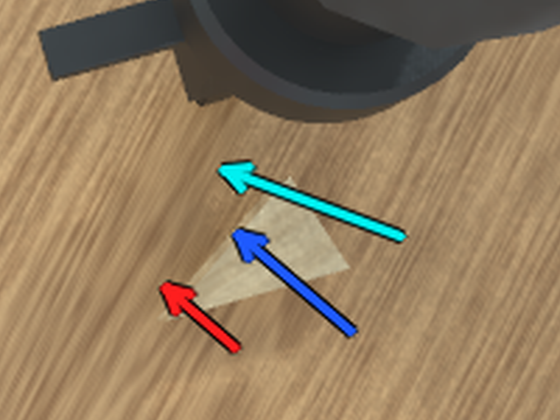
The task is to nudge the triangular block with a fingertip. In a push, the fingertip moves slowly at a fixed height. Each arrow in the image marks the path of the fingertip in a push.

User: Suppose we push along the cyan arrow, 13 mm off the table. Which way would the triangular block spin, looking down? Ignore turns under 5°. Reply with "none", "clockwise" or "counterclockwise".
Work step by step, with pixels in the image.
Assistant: The push goes from (400, 236) to (224, 169).
In the image, it goes mostly left.
The center of mass is at (260, 256).
The push's line passes above the center of mass.
Pushing left, above the center of mass, turns it counterclockwise.
Answer: counterclockwise
